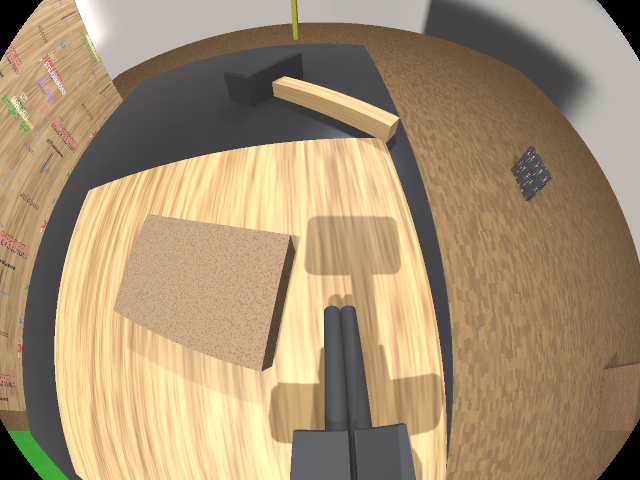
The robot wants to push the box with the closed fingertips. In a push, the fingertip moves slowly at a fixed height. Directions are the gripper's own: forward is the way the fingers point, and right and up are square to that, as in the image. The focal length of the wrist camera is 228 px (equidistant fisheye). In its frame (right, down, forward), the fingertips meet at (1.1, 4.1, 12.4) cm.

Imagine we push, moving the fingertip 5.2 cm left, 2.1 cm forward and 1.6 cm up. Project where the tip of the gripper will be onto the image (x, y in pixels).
(253, 268)

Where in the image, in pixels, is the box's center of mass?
(195, 284)

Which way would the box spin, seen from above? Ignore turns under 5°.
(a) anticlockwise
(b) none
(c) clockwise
a
